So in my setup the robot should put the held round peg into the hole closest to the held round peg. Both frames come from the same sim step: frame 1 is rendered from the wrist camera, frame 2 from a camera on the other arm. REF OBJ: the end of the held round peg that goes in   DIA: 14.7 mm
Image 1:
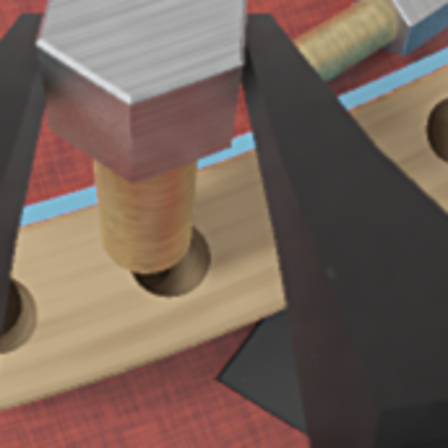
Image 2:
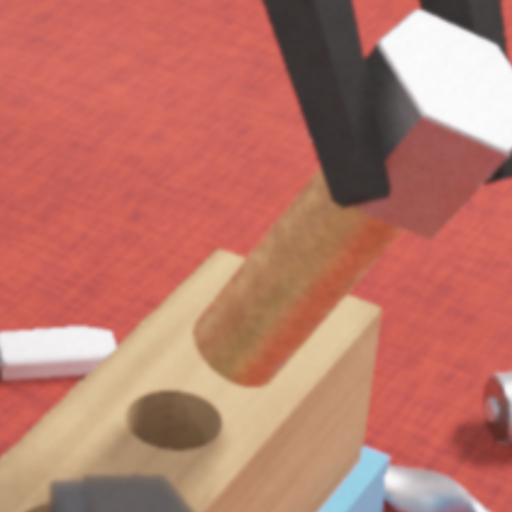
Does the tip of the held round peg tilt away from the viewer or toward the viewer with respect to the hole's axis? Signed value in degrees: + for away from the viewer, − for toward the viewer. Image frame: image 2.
+9

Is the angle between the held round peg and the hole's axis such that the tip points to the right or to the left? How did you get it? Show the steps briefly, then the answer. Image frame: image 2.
Tip at (235, 348)
50 mm back along its center line: (417, 132)
If it were straight, that would be at (262, 59)
The difference has a component of 159.0 px to the right
At about 7.33 px/mm, that's 159.0 / 7.33 = 21.7 mm
Its rear end leans asin(21.7 / 50) = 26° that way, so its tip points to the left
Answer: left

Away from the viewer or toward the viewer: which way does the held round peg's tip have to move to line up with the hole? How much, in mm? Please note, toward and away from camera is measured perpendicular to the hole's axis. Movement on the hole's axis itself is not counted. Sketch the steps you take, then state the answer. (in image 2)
Image 2: tip at (235, 348), hole at (174, 419)
Image 1: tip at (145, 234), hole at (169, 258)
Let g be the gap along the axis, d the offset away from image 2's camera, and s the offset to the right in image 2
s ≈ 8.4 mm
In image 2 it looks 11.5 mm out along the axis: 0.79 g + 0.62 d - 0.01 s = 11.5
In image 1 it looks -4.0 mm out along the axis: 0.25 g - 0.65 d - 0.72 s = -4.0
Solving: g = 13.2 mm, d = 1.9 mm
Answer: 1.9 mm toward

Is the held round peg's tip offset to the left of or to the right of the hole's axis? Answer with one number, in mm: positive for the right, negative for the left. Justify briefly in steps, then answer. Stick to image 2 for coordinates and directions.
Tip at (235, 348), hole at (174, 419)
Gap along the axis ≈ 13.1 mm
Pushed straight in, it lands at (228, 416)
Its miss has a component of 54.5 px to the right
Scale that way ≈ 6.5 px/mm
Offset = 54.5 / 6.5 = 8.4 mm
Answer: +8.4

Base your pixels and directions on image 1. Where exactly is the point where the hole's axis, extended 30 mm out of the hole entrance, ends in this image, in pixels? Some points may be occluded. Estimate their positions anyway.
(222, 258)

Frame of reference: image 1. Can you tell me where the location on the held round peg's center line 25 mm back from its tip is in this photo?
(145, 162)

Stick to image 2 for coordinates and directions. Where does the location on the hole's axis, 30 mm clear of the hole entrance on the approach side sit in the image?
(186, 259)

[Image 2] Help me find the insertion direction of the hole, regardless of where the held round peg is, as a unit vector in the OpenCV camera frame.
[-0.01, 0.85, 0.53]

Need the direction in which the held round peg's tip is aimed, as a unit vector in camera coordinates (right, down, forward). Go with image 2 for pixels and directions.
[-0.42, 0.65, 0.64]

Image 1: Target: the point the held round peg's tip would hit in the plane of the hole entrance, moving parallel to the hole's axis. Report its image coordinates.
(128, 235)

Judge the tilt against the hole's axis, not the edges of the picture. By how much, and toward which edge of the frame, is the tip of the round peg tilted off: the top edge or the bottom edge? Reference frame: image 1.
24° toward the bottom edge
